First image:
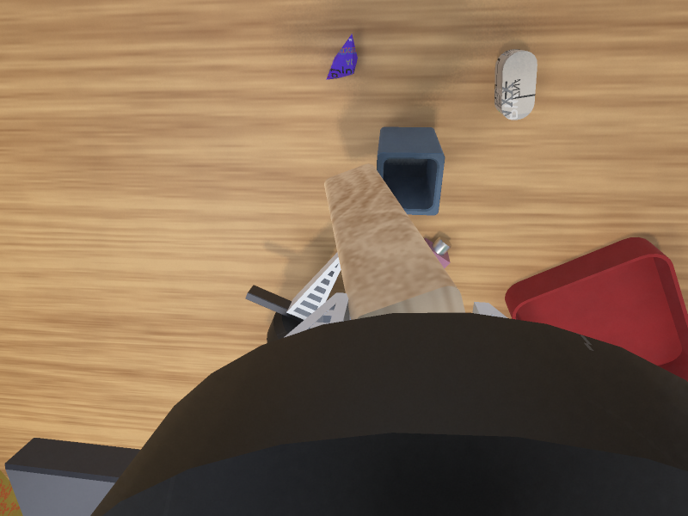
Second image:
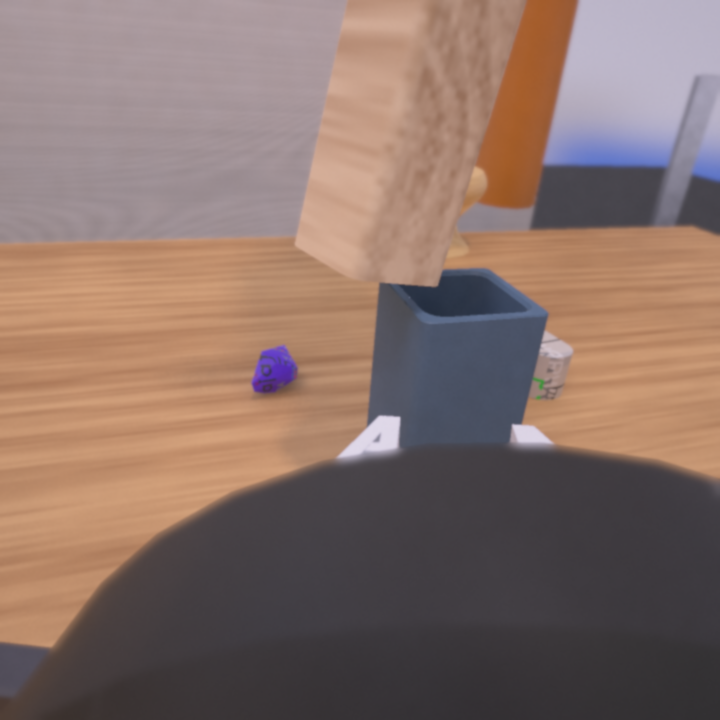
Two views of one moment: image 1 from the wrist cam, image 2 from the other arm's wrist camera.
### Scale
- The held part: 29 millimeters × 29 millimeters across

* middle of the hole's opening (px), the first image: [408, 185]
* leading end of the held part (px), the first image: [355, 195]
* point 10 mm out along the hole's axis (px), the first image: [409, 191]
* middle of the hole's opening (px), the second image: [459, 291]
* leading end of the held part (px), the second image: [365, 264]
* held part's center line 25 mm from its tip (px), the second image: [392, 163]
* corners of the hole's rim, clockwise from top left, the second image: [392, 275], [482, 271], [534, 309], [431, 316]
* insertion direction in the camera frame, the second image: [-0.07, 0.88, 0.48]
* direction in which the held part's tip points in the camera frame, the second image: [-0.25, 0.90, 0.35]
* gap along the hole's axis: 0.0099 m
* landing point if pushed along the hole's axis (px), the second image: [363, 300]
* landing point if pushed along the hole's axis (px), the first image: [357, 188]
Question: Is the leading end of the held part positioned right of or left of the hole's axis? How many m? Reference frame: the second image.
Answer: 0.0255 m left
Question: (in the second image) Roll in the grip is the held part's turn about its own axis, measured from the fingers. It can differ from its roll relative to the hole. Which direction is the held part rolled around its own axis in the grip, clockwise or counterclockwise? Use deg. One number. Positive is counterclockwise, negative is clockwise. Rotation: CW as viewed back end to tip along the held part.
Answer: 19
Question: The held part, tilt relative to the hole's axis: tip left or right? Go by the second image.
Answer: left
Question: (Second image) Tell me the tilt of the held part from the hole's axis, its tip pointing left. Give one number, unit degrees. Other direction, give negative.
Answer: 10
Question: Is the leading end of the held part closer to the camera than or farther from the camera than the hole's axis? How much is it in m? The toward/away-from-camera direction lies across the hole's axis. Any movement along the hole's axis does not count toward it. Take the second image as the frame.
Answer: 0.0142 m closer
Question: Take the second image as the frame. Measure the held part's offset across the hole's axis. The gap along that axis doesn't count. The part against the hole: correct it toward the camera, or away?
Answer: away
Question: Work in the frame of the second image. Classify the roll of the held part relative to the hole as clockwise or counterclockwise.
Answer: counterclockwise
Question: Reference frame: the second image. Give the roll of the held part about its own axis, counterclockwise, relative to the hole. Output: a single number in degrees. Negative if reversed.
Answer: 18
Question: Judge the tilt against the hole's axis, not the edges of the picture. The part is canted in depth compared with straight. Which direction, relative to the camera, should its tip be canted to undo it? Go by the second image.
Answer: Away from the camera
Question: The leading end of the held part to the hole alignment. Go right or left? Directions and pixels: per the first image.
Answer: right
